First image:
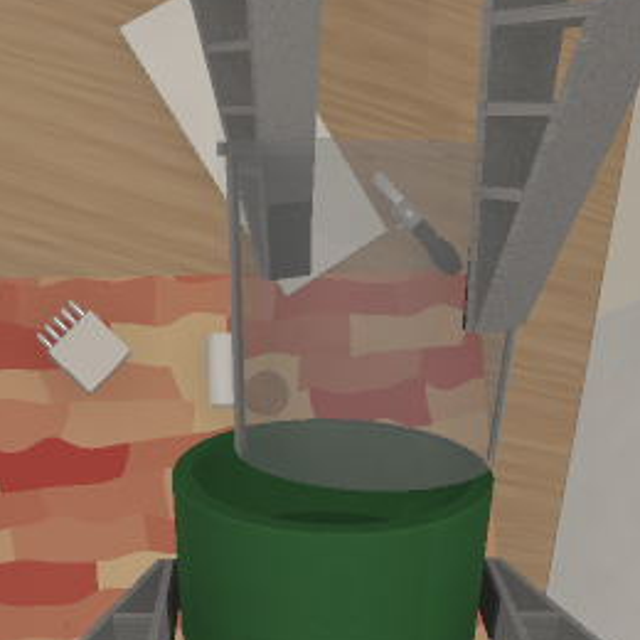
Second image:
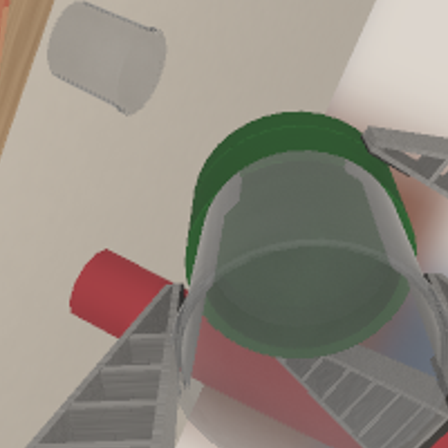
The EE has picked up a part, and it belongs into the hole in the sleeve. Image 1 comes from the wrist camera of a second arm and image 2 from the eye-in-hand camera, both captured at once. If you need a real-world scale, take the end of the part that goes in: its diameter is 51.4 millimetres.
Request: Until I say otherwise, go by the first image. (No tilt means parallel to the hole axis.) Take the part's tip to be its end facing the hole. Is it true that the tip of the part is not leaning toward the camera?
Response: No

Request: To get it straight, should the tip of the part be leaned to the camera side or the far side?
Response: Lean it 2° to the far side.

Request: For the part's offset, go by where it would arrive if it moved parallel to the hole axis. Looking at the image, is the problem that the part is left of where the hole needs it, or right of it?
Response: It's right of it.

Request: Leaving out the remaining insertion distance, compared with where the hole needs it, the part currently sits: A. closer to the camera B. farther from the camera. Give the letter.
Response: B

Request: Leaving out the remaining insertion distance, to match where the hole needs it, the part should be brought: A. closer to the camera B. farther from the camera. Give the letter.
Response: A

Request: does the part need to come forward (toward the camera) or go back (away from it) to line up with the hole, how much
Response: forward, 5.4 mm
